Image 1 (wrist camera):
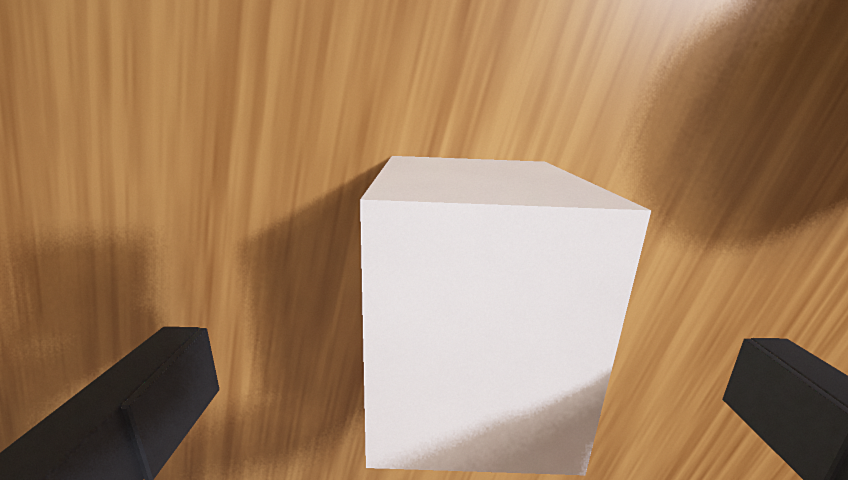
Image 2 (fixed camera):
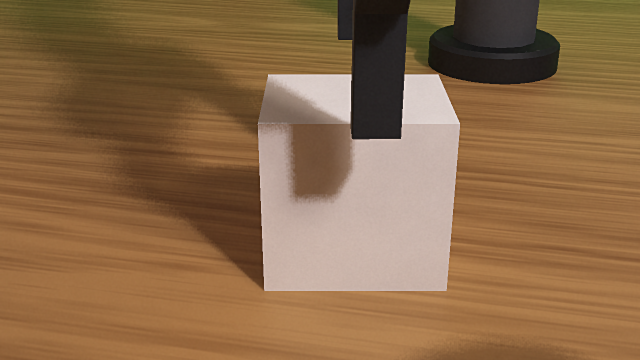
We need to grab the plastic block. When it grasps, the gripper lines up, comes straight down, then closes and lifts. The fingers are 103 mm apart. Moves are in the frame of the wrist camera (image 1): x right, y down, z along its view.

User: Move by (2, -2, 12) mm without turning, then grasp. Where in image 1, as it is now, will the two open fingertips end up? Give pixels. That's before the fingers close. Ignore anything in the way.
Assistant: (251, 333) and (696, 341)

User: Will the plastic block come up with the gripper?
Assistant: Yes

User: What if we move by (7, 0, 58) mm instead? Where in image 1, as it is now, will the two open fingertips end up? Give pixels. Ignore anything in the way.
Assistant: (325, 306) and (615, 312)

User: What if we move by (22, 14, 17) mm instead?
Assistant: (342, 395) and (763, 403)
